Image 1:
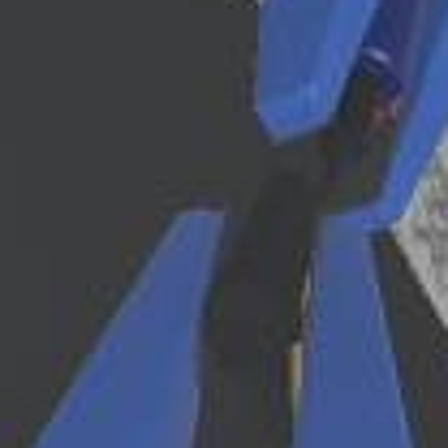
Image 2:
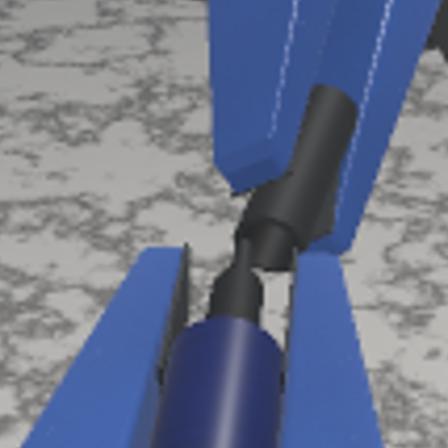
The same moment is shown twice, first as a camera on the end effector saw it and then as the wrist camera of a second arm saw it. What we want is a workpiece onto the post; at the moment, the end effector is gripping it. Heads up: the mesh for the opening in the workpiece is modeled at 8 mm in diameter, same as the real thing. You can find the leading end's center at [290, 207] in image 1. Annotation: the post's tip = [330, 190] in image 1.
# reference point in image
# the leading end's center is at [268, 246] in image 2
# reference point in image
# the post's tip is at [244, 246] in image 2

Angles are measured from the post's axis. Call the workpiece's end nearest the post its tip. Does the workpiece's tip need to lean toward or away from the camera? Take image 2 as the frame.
It needs to lean toward the camera.
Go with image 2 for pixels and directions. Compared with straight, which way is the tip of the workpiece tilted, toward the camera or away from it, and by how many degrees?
Away from the camera, 9.8°
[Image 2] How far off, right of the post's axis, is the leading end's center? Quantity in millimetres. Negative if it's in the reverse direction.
3
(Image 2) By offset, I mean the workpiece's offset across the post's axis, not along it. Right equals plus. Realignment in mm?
-3 mm
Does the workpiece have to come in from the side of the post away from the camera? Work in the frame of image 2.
Yes
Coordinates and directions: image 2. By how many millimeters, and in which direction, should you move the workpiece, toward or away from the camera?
3 mm toward the camera
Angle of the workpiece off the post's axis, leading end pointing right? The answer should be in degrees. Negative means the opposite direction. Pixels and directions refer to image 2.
-11.1
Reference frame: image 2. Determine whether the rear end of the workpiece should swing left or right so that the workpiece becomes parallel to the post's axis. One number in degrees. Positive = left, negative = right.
11.1
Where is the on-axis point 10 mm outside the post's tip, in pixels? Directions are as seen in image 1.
[317, 238]
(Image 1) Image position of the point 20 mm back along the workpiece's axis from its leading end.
[263, 276]
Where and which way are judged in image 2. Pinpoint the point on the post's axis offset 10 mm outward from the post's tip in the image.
[250, 205]
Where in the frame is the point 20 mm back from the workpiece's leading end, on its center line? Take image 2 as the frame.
[306, 157]
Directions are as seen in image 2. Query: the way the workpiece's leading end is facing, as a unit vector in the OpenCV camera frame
[-0.26, 0.62, -0.74]
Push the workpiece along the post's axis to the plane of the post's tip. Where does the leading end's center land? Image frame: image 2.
[265, 268]
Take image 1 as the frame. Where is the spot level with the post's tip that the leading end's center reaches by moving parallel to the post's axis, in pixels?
[298, 182]
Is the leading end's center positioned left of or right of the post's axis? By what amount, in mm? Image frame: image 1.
4 mm left
